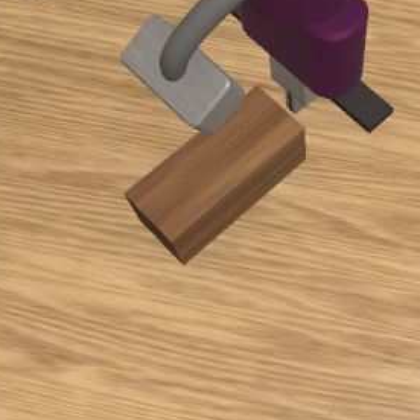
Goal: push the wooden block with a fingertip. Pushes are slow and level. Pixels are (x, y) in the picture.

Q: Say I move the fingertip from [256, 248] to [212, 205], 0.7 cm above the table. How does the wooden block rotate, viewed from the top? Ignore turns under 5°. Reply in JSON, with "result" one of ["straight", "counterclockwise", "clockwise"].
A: {"result": "clockwise"}
